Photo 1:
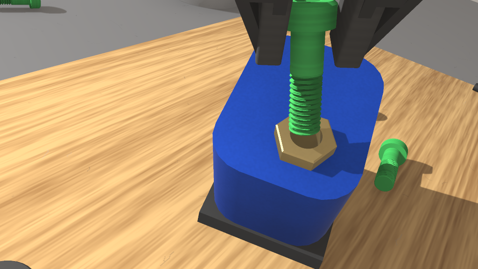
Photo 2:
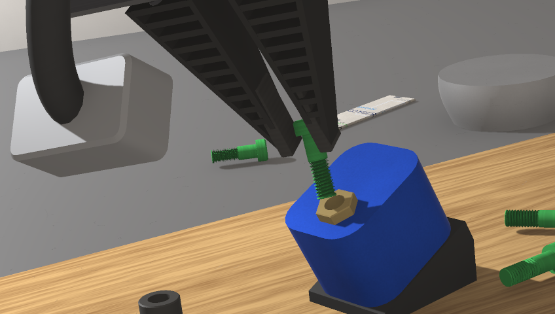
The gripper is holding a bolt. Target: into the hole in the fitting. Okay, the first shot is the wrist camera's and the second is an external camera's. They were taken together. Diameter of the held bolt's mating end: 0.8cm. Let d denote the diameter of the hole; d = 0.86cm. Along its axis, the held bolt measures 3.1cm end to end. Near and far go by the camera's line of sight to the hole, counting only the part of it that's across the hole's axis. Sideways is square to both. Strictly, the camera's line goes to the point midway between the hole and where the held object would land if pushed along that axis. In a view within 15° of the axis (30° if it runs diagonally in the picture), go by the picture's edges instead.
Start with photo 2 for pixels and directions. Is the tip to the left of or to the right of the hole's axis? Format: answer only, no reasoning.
left
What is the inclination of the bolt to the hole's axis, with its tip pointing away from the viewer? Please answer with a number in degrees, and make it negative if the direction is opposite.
-28
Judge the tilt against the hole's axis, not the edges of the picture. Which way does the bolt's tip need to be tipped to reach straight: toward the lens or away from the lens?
Away from the lens, by 28°.
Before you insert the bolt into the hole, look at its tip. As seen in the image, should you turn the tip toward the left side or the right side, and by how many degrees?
The right side, 15 degrees
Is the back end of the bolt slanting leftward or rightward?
It slants rightward.
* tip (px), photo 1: [304, 129]
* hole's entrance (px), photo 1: [306, 134]
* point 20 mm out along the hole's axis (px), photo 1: [322, 85]
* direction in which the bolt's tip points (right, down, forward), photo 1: [0.04, 0.90, 0.44]
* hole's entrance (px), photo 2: [334, 202]
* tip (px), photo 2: [327, 197]
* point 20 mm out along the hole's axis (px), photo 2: [313, 163]
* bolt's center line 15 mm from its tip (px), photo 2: [317, 159]
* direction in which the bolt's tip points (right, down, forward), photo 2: [0.24, 0.97, 0.05]
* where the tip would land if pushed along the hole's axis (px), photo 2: [330, 204]
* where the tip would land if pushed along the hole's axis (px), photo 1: [301, 137]
